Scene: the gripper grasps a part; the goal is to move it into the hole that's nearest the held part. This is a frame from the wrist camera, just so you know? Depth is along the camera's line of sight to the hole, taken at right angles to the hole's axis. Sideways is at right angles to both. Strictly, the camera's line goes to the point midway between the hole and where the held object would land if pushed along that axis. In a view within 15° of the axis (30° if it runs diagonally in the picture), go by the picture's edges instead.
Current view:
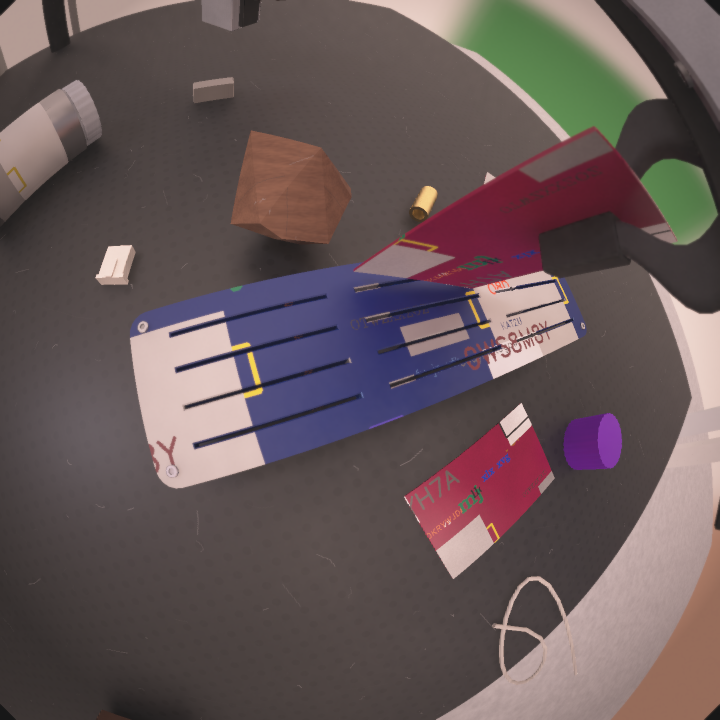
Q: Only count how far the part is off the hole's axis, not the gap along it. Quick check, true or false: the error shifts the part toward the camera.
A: True
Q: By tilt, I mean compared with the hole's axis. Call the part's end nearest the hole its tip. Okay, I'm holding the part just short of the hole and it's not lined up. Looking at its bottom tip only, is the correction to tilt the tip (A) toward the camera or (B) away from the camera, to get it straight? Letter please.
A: A
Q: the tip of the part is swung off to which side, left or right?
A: left
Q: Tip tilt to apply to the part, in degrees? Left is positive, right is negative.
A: -15.2°
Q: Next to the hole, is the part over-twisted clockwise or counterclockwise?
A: clockwise
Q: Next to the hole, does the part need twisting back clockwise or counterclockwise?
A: counterclockwise
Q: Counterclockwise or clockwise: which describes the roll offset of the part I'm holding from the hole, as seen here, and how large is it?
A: Clockwise, 14.6°.
